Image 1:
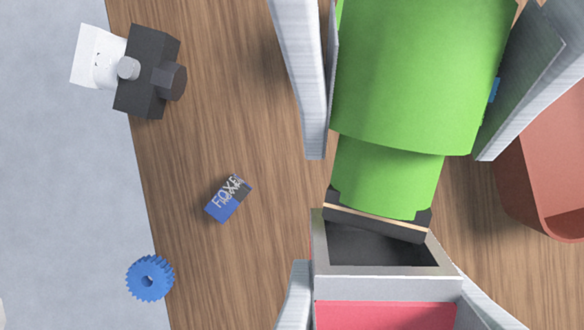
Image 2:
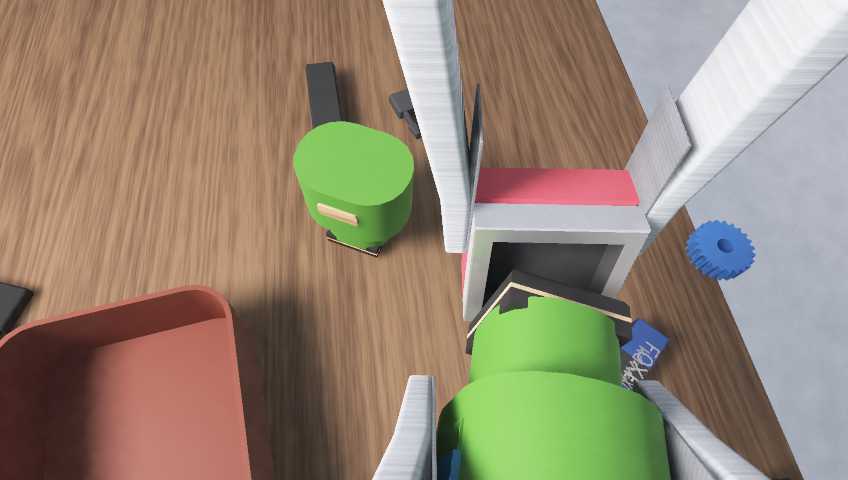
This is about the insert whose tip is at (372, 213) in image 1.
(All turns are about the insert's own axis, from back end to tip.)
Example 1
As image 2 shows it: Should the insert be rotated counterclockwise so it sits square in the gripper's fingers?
yes

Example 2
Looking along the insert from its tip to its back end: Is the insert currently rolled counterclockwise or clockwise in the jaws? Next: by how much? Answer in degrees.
15° counterclockwise

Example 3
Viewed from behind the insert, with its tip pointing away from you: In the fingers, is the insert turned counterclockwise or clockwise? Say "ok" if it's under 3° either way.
clockwise

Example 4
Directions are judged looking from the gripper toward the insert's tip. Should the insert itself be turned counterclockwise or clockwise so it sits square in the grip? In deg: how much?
15° counterclockwise
